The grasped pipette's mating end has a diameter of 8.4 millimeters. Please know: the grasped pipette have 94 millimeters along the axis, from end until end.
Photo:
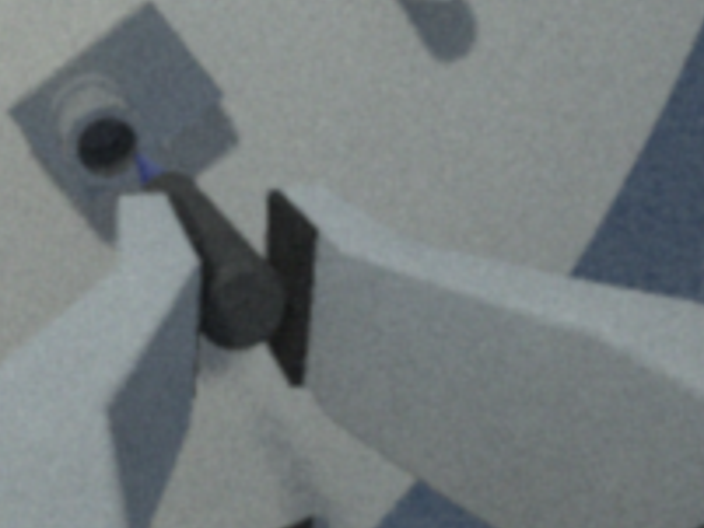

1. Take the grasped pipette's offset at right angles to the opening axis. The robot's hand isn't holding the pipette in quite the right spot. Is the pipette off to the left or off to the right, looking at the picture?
It's off to the right.
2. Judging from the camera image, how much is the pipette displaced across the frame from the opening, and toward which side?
5 mm toward the right
